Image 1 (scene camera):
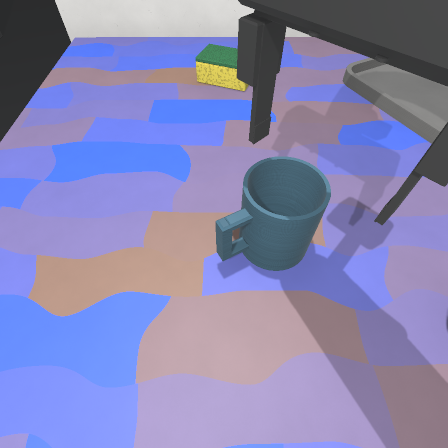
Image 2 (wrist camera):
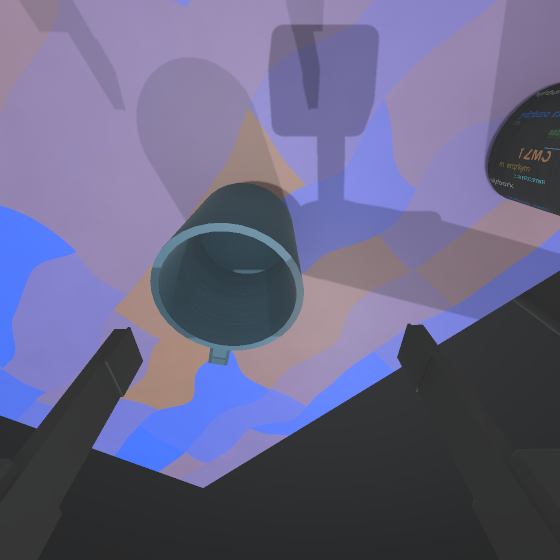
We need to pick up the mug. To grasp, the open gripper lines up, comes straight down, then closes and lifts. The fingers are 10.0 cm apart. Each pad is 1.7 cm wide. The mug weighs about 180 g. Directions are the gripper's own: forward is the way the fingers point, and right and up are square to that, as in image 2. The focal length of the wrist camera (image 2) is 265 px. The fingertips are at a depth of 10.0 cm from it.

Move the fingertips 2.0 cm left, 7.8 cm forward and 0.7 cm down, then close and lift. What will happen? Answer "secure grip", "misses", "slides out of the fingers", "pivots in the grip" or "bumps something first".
secure grip

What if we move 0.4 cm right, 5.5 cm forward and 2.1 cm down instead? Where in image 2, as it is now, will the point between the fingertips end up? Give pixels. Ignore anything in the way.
[278, 303]

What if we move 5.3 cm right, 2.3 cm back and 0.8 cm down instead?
[434, 410]
